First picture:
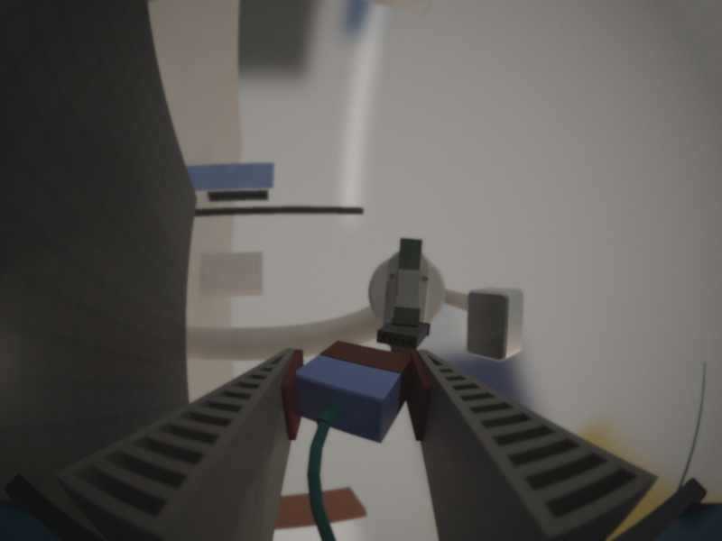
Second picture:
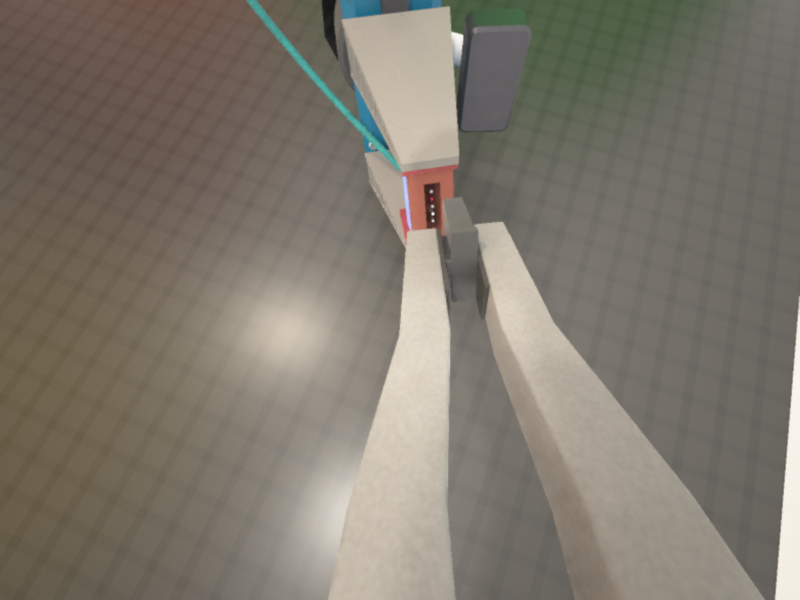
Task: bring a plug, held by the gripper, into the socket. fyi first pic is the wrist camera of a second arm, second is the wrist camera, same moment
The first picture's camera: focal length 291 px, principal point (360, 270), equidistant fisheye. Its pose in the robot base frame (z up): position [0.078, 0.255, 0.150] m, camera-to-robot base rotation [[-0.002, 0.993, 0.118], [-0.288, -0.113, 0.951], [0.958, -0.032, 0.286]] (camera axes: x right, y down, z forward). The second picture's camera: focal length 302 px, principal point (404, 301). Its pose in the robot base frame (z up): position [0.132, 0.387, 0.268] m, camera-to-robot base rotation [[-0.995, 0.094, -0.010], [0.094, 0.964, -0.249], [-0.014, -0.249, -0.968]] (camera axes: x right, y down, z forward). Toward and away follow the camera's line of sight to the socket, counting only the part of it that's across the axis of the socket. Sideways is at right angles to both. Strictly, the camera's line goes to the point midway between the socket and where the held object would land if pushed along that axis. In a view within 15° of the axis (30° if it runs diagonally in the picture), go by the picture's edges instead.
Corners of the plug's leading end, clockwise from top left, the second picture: (442, 198), (461, 196), (461, 249), (444, 251)
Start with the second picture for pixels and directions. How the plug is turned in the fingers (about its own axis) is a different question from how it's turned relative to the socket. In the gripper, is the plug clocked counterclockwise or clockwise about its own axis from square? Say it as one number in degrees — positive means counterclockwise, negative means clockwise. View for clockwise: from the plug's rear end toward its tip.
0
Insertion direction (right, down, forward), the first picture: [-0.42, 0.17, -0.89]
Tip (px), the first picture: (396, 339)
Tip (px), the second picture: (452, 225)
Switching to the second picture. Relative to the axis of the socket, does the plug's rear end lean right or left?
Left
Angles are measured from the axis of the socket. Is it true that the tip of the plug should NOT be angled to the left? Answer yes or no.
no
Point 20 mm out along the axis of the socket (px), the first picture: (393, 343)
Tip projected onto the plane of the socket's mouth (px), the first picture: (375, 364)
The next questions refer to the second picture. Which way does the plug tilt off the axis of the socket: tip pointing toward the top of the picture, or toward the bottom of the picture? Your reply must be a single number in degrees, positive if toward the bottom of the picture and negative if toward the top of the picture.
-3
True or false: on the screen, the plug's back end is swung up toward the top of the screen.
False
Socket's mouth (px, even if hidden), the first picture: (372, 367)
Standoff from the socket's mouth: 20.3 mm
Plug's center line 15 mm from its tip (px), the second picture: (458, 249)
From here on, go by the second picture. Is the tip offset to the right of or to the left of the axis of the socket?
Right
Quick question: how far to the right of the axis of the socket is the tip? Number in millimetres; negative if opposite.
+1.3
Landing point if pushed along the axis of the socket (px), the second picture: (437, 204)
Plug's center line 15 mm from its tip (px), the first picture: (406, 331)
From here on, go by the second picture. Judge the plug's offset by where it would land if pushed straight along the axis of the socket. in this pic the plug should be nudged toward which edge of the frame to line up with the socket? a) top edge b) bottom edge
b
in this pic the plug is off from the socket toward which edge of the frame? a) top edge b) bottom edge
a
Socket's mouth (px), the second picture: (433, 207)
